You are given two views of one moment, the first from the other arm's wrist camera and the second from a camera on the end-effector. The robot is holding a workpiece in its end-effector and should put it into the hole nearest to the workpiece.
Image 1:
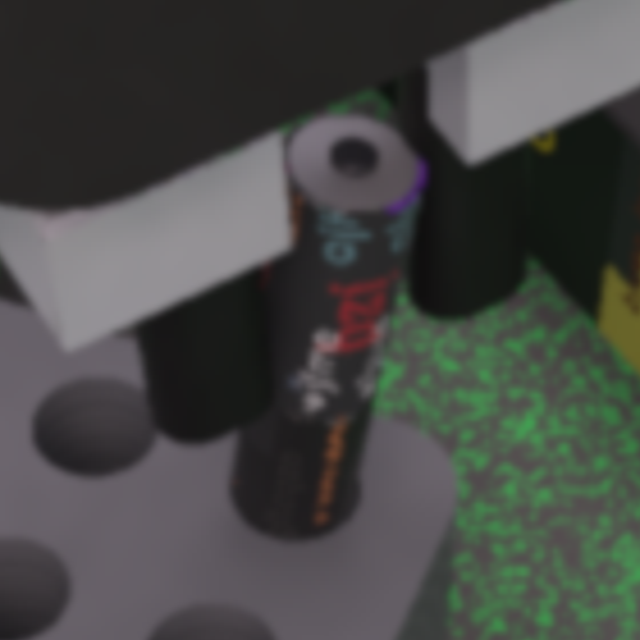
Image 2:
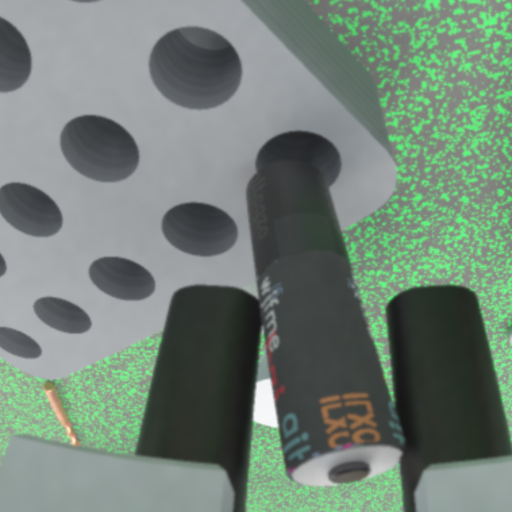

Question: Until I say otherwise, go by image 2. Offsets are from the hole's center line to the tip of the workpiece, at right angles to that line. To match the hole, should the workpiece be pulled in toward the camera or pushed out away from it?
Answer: Pulled in
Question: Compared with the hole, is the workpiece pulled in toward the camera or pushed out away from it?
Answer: Pushed out
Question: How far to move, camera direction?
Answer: 2.8 mm toward the camera.
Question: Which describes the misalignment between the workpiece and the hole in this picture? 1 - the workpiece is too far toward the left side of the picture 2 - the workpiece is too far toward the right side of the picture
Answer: 1
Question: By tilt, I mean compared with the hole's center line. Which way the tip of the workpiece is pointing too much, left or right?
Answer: It points too much to the left.
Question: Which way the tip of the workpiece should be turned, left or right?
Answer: It should be turned to the right.
